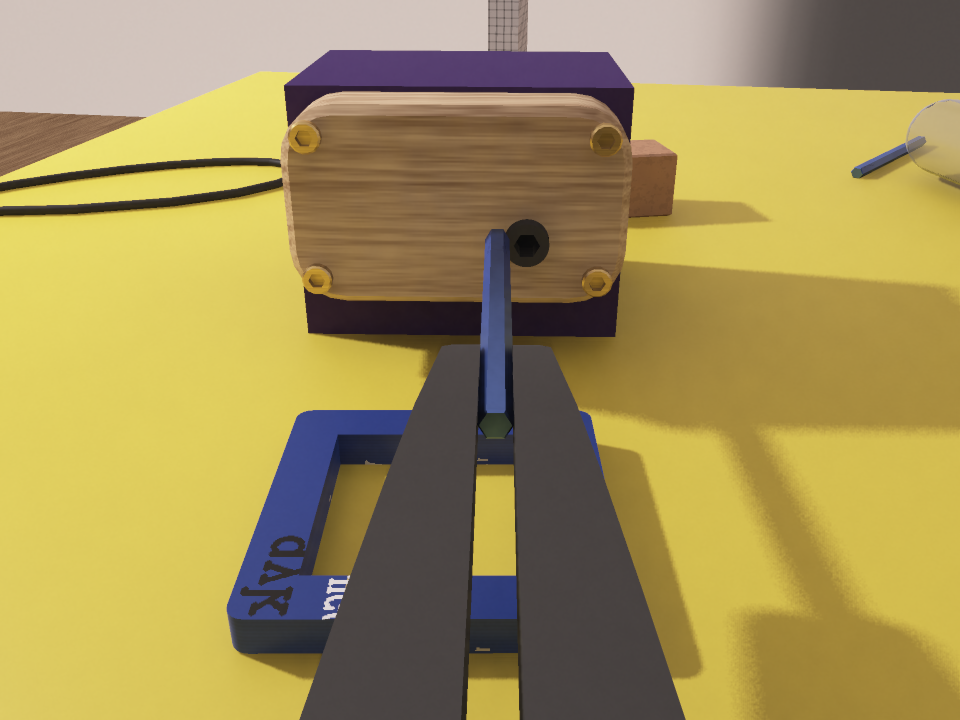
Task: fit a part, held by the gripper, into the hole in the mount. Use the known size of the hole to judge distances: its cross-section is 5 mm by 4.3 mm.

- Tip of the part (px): (497, 238)
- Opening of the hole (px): (526, 246)
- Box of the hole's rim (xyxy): [514, 235, 539, 256]
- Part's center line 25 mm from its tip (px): (496, 289)
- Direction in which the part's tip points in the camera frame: [0.01, -0.44, 0.90]
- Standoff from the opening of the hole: 3.6 mm
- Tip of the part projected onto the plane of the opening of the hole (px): (497, 232)
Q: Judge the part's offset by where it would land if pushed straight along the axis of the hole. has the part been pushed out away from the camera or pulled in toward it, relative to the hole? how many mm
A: pulled in toward the camera, 2.8 mm
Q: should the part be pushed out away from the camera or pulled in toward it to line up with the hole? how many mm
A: pushed out away from the camera, 2.8 mm
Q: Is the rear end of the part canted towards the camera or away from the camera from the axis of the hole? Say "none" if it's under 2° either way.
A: none
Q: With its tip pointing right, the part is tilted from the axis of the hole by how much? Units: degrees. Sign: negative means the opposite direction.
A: 0
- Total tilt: 1°
